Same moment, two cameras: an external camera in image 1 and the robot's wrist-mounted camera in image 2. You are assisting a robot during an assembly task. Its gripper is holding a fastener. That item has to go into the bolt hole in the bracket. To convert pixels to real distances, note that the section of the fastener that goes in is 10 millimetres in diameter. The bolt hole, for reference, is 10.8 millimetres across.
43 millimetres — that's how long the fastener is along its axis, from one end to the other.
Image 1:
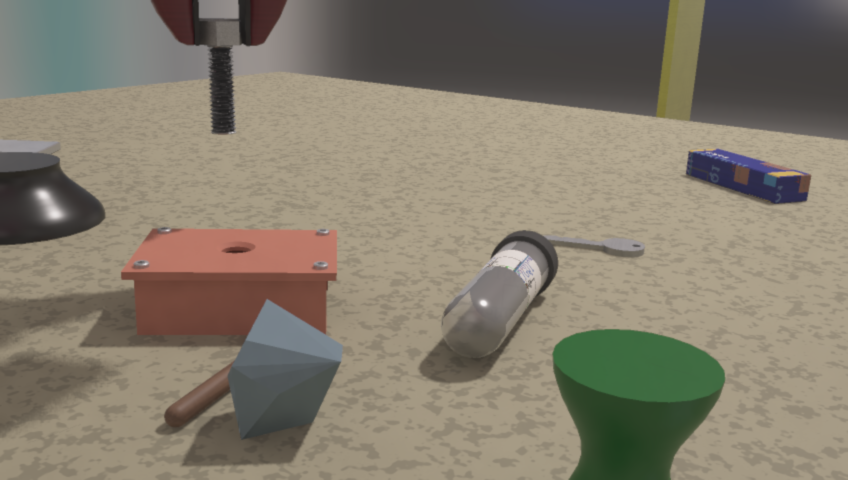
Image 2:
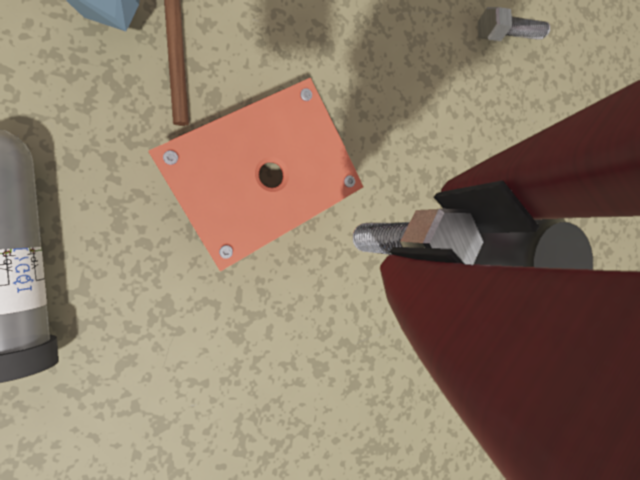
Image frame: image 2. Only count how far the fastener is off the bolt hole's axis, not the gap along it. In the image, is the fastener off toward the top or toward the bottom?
Bottom
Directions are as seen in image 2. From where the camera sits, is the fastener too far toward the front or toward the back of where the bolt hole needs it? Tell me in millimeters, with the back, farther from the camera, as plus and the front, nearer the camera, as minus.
+16.3 mm
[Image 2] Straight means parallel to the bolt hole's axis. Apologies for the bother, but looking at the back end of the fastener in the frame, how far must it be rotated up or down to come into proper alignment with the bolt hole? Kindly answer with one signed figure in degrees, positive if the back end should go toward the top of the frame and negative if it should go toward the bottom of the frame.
+2°
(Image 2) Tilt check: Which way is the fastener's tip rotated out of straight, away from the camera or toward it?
The tip is rotated 2° toward the camera.
